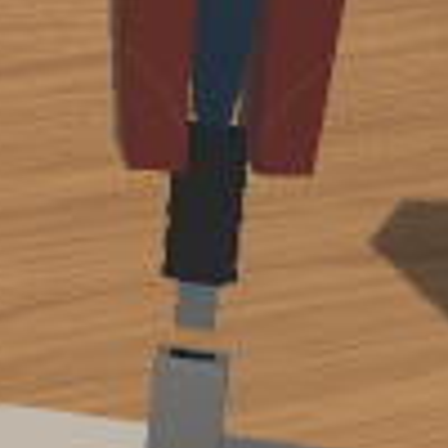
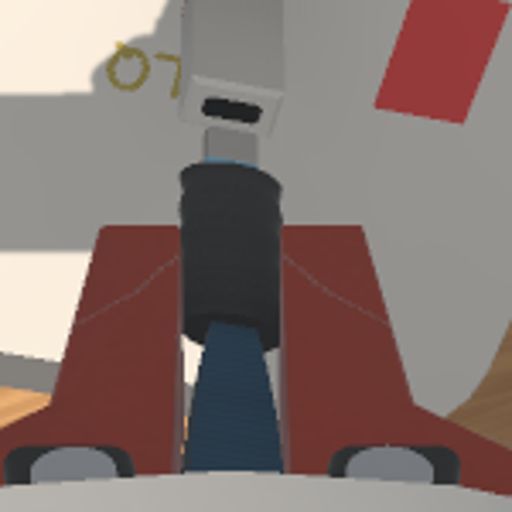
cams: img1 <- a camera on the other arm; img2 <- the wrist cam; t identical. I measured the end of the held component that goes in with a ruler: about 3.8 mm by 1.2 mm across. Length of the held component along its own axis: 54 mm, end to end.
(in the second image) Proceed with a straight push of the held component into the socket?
Yes. It's lined up and straight, so guide it straight in.
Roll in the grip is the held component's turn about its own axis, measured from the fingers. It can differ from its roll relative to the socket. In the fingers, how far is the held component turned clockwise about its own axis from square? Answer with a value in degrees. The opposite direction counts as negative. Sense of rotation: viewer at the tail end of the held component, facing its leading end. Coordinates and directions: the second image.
13
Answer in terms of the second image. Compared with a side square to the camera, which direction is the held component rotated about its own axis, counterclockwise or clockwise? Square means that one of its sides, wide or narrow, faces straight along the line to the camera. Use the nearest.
clockwise
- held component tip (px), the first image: (194,327)
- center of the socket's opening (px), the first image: (192,355)
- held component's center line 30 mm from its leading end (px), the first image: (221,27)
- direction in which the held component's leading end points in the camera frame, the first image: [-0.09, 0.94, 0.32]
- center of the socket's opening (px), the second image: (231,110)
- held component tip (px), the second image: (230,135)
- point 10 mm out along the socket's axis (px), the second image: (231,201)
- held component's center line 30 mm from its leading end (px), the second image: (231,444)
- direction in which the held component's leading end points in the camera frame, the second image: [0.03, -0.72, 0.69]
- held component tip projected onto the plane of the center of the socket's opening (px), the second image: (230,110)
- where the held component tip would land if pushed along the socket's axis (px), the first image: (191,355)
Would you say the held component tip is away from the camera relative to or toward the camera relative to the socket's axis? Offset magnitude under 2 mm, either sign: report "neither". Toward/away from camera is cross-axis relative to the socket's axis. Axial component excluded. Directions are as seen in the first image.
neither
